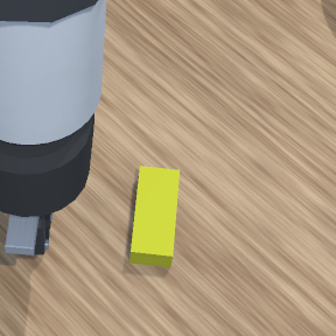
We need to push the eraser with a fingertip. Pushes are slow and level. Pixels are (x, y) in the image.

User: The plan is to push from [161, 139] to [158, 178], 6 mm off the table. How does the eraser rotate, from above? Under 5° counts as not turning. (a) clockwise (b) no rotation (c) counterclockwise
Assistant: b
